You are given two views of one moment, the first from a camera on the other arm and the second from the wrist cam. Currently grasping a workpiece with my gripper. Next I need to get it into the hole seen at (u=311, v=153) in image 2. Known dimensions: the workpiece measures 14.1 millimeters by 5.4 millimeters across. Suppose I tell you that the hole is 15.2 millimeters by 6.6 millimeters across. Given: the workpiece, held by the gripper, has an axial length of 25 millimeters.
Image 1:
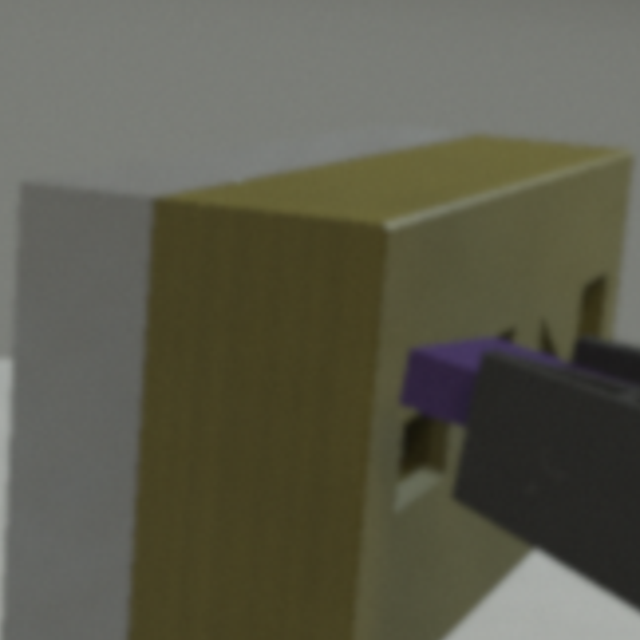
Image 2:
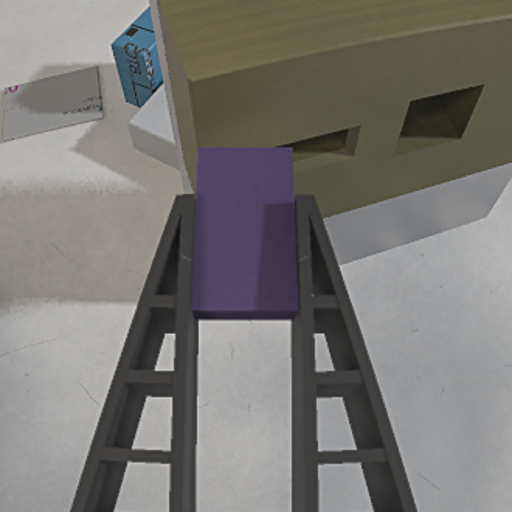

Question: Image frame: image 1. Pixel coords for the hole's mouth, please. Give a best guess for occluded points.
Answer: (425, 450)

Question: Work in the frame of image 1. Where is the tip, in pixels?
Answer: (445, 369)

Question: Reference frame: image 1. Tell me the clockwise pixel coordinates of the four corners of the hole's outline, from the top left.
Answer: (406, 432), (447, 406), (442, 466), (400, 495)

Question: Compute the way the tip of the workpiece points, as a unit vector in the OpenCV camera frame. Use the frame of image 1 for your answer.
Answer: [-0.76, -0.31, 0.57]

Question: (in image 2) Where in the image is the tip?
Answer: (245, 156)

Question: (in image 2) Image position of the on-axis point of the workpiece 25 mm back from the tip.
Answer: (244, 315)

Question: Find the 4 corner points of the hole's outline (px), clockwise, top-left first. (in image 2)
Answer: (272, 153), (352, 132), (347, 154), (271, 174)

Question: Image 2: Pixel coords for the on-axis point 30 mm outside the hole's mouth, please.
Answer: (379, 301)

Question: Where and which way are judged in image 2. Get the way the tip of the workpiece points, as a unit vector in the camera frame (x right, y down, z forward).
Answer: [0.01, -0.91, 0.41]

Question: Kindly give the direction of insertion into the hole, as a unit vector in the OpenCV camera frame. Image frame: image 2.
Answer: [-0.30, -0.82, 0.49]

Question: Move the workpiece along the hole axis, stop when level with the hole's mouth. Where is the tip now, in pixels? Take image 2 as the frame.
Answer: (235, 131)

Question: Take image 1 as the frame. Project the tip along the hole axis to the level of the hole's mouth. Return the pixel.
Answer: (394, 362)

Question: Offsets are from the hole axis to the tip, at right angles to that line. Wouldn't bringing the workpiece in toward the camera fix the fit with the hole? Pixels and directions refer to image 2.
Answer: No

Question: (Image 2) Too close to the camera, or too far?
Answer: Too close.

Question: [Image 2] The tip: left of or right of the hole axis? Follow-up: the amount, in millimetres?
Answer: left, 10.2 mm

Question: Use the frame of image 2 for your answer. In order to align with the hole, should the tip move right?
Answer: yes

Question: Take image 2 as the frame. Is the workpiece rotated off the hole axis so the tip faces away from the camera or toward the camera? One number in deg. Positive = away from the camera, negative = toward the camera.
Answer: -1

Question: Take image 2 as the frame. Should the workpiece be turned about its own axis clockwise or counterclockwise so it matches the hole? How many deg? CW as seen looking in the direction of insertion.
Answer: 0°

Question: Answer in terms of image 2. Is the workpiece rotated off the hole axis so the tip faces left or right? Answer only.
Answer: right

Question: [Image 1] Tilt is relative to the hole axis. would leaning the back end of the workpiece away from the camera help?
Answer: yes

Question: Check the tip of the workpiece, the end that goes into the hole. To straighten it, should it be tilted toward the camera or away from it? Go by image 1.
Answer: Toward the camera
